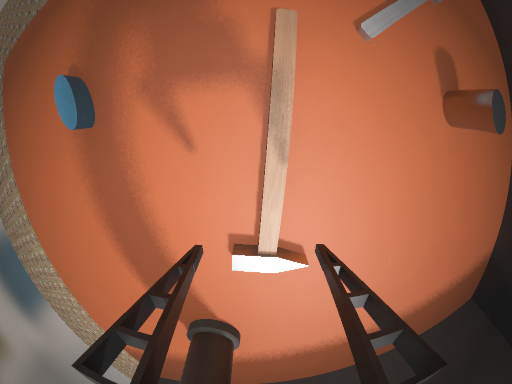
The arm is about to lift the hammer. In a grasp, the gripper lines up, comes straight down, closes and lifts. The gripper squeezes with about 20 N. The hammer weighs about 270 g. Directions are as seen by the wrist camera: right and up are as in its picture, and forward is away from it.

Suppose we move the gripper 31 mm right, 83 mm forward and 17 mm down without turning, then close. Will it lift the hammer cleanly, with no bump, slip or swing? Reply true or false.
true

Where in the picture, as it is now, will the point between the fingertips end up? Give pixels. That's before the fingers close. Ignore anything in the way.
[286, 242]

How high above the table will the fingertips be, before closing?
8 mm
